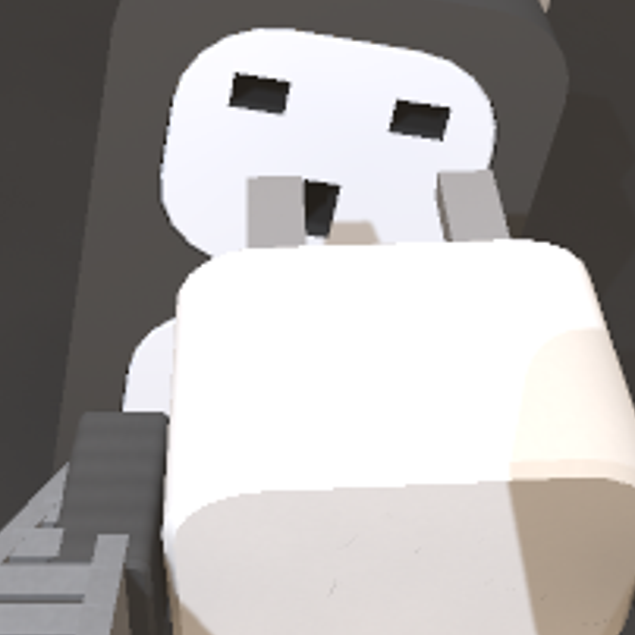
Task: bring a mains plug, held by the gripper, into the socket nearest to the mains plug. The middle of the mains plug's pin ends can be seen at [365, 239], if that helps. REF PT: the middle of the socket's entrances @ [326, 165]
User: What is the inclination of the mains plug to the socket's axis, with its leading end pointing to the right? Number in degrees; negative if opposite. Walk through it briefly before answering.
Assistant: Leading end at [365, 239]
30 mm back along its center line: [394, 471]
If it were straight, that would be at [381, 438]
The difference has a component of 12.3 px to the right
At about 10.28 px/mm, that's 12.3 / 10.28 = 1.2 mm
Its back end leans asin(1.2 / 30) = 2° that way, so its leading end points to the left
Answer: -2

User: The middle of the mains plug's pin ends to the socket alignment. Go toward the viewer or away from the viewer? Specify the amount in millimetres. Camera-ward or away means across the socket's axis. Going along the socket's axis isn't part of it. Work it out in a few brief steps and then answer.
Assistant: Leading end at [365, 239], socket at [326, 165]
Gap along the axis ≈ 19.1 mm
Pushed straight in, it lands at [359, 150]
Its miss has a component of 13.0 px toward the viewer
Scale that way ≈ 6.11 px/mm
Offset = 13.0 / 6.11 = 2.1 mm
Answer: Away, 2.1 mm

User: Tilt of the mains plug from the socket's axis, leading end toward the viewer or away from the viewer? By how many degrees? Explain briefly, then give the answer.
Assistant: If it were straight, the mains plug would be seen about 38° from end-on
It's seen about 48° from end-on
Its back end leans 48 - 38 = 10° away from the viewer, so its leading end points toward the viewer
Answer: Toward, 10°

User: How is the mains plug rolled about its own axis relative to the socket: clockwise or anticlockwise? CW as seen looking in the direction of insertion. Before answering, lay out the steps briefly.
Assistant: Across its leading end, its midline runs from [249, 243] to [481, 236]
Matched to the socket, that would run from [250, 228] to [477, 250]
So it's rolled about 10° anticlockwise
Answer: Anticlockwise

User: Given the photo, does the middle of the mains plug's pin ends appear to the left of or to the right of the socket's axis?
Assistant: Right

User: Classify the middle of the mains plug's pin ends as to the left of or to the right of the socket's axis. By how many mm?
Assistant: Right, 4.6 mm
